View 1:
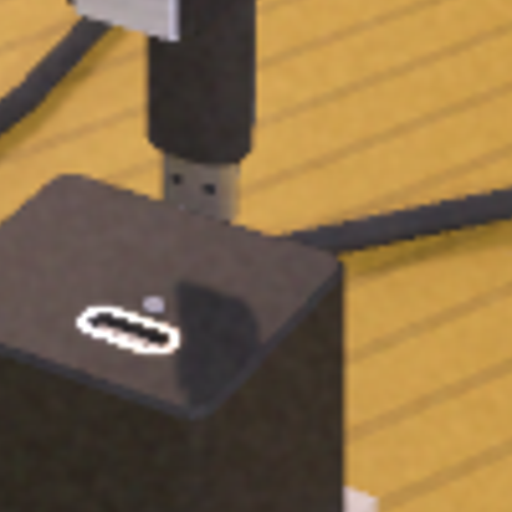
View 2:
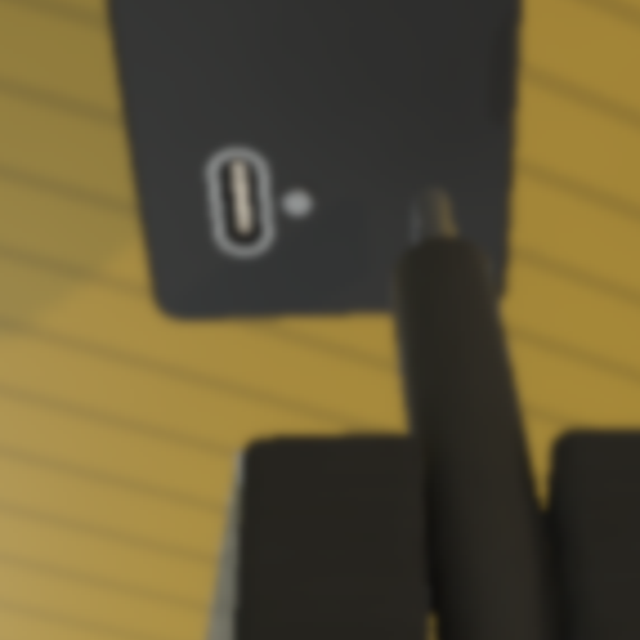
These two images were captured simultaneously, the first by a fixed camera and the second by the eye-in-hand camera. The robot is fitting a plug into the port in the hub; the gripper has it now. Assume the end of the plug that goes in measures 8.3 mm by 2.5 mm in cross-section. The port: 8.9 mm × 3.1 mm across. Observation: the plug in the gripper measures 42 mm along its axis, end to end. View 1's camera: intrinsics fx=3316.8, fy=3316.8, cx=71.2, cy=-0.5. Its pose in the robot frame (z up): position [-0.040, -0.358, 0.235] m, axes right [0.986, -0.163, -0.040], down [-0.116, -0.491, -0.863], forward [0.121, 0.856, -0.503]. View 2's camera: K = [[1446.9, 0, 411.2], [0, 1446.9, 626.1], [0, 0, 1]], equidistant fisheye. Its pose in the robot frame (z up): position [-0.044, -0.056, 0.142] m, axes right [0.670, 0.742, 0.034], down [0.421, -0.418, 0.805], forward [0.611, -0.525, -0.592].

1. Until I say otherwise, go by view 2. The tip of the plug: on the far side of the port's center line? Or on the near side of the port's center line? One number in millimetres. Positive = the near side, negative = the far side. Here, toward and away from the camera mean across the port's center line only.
1.4
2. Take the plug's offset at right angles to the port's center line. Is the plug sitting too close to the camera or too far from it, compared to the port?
Too close
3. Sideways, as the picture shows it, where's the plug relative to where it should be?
Too far right
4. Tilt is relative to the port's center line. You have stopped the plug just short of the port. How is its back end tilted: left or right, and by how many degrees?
Right, 4°
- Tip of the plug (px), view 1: (199, 208)
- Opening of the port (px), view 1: (129, 330)
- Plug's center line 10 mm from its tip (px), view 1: (200, 117)
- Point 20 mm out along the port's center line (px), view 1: (122, 151)
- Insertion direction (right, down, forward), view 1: [0.04, 0.86, 0.50]
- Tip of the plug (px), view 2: (430, 230)
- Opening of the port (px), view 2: (240, 203)
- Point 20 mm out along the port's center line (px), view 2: (226, 381)
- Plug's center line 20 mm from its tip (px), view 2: (463, 421)
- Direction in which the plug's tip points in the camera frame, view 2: [-0.10, -0.80, 0.59]
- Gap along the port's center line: 5.1 mm
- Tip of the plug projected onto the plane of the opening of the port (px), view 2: (427, 189)
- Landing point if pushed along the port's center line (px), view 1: (200, 252)
